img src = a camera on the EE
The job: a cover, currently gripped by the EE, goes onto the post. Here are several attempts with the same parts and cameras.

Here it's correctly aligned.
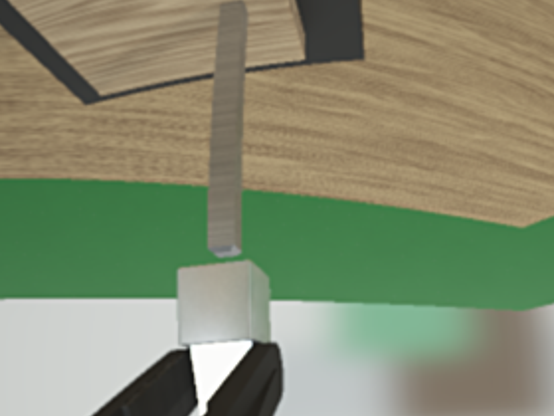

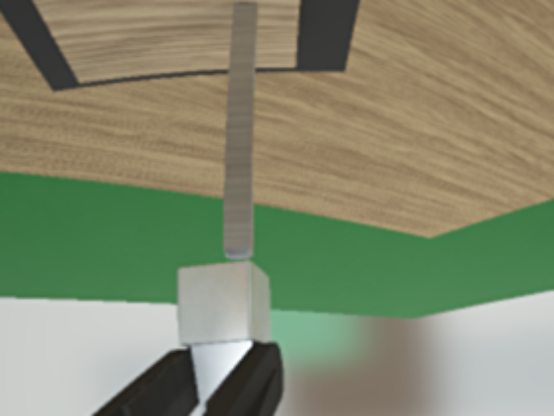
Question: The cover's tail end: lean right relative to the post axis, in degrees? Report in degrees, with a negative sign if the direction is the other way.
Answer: 0

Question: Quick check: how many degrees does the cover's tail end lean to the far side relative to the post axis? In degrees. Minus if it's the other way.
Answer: 0

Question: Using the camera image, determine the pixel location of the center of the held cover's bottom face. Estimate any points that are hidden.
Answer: [224, 272]

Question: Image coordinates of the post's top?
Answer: [238, 256]

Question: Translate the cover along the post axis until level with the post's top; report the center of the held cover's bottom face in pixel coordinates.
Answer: [224, 258]

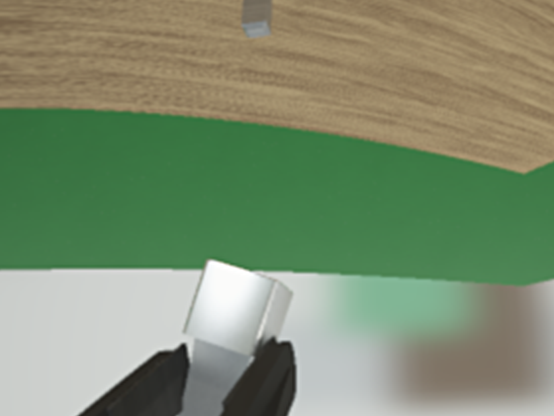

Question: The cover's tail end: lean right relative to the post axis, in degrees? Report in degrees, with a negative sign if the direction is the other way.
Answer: -20

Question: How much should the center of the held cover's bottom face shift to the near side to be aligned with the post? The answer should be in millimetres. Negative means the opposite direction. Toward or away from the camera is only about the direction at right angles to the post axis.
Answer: 0.1

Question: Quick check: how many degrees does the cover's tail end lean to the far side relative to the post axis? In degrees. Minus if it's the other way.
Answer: 5

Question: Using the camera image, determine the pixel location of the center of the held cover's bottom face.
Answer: [252, 276]

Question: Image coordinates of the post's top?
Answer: [256, 32]

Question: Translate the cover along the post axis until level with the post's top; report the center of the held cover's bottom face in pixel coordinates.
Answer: [256, 32]

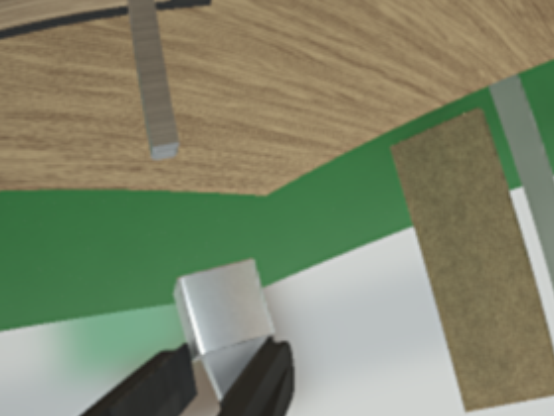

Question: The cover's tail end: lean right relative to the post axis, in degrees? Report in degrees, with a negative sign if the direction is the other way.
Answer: 2

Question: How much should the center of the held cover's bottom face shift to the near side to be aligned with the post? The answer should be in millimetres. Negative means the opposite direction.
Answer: 0.7

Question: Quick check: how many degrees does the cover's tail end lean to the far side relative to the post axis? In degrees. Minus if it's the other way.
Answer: 0

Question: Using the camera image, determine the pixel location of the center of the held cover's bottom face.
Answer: [211, 276]

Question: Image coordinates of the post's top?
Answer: [165, 154]

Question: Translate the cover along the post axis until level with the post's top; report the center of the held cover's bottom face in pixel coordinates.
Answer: [183, 151]

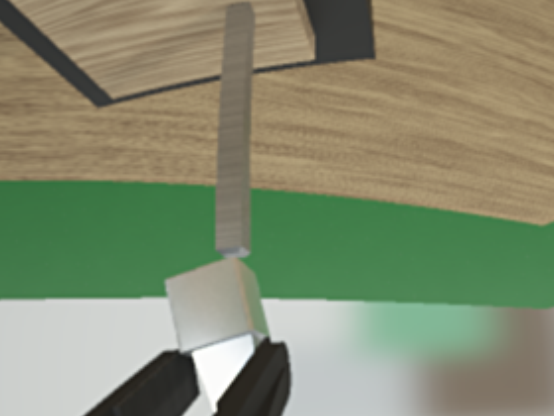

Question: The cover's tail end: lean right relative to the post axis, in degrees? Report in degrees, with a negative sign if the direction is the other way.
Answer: 12

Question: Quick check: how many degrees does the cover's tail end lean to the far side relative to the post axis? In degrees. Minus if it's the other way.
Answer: -5

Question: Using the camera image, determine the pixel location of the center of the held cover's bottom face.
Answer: [211, 276]

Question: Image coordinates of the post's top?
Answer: [232, 255]

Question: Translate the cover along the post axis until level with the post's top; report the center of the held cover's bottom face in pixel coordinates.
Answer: [211, 257]

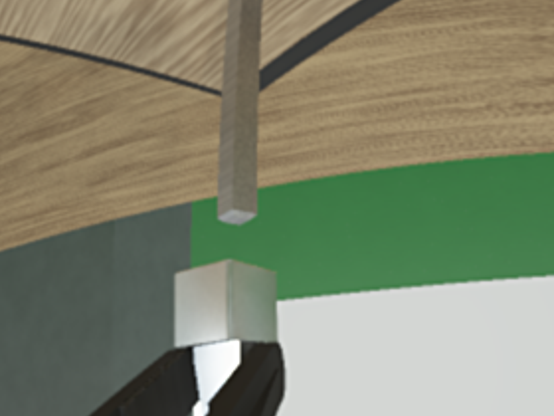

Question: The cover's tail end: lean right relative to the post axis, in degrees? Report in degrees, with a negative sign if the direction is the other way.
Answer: 0

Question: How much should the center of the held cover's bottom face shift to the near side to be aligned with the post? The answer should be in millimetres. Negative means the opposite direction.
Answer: 7.4

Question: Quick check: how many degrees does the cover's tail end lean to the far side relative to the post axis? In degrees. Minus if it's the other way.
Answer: 0

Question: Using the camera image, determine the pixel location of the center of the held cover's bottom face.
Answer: [225, 272]

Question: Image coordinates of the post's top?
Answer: [237, 220]

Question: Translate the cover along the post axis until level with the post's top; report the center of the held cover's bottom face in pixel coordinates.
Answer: [225, 232]
